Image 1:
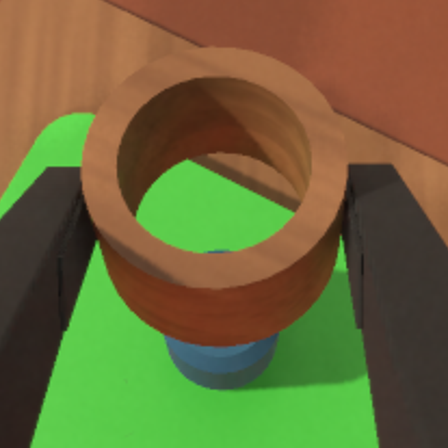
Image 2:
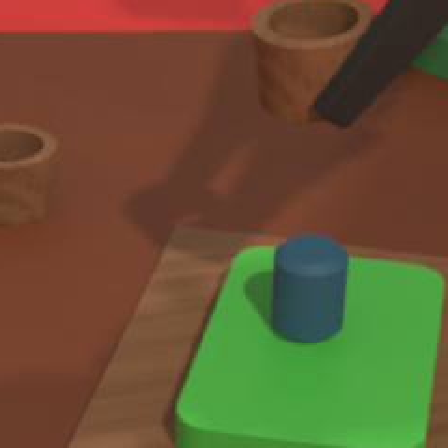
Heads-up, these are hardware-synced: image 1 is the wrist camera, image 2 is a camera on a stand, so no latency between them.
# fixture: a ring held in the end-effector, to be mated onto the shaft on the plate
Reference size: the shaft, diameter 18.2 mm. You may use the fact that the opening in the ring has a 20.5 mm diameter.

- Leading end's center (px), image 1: (220, 231)
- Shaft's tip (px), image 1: (220, 307)
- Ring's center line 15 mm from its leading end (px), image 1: (215, 177)
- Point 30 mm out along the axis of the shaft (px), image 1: (219, 261)
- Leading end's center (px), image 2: (319, 93)
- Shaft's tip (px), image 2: (312, 249)
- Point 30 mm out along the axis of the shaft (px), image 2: (320, 138)
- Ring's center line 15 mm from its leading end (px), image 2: (314, 34)
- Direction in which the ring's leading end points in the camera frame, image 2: [0.02, 0.87, 0.48]
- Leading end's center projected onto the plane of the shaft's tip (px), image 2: (308, 248)
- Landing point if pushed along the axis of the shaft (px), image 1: (222, 301)
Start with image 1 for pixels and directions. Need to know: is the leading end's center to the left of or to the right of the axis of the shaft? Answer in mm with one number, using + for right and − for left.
0.3
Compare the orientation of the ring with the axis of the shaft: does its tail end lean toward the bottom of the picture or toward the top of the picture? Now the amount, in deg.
Up, 8 degrees
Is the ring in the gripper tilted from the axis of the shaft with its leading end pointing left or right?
Right
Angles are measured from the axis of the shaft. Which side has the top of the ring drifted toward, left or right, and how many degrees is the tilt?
Left, 2°
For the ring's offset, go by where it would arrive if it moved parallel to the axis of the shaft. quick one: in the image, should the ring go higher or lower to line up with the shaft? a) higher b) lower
b
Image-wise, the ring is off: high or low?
High
